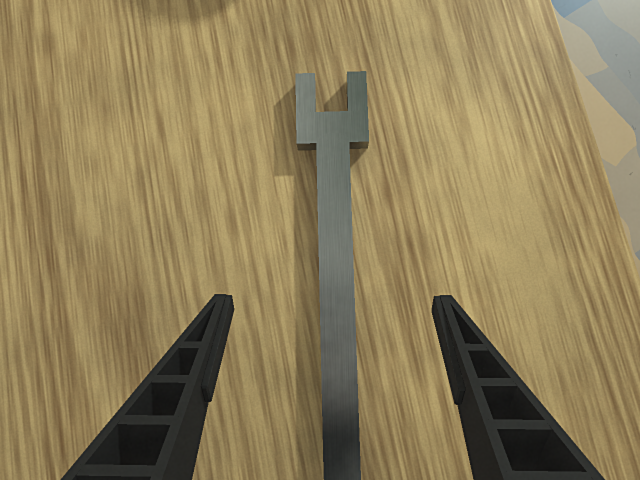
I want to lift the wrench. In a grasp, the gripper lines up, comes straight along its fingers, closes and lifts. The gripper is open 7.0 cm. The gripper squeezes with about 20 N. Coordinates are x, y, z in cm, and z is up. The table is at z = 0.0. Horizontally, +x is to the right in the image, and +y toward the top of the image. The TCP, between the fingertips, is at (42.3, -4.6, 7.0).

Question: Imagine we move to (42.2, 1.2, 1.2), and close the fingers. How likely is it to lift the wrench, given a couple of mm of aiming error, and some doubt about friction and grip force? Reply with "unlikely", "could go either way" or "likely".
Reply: unlikely

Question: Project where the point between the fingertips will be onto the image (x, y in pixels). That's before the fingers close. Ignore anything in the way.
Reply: (330, 188)

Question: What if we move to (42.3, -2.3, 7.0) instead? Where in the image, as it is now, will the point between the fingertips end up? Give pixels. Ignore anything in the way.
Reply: (332, 237)
